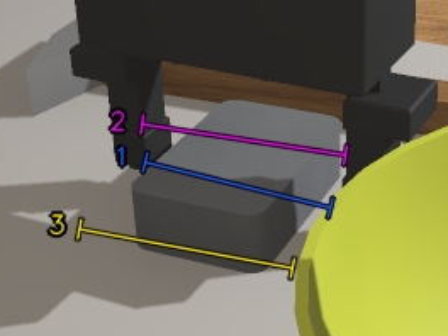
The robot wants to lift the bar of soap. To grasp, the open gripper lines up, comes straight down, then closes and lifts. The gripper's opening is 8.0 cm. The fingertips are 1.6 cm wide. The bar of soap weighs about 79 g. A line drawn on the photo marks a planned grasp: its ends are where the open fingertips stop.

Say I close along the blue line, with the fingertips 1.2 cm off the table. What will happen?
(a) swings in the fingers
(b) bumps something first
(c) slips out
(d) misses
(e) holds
e
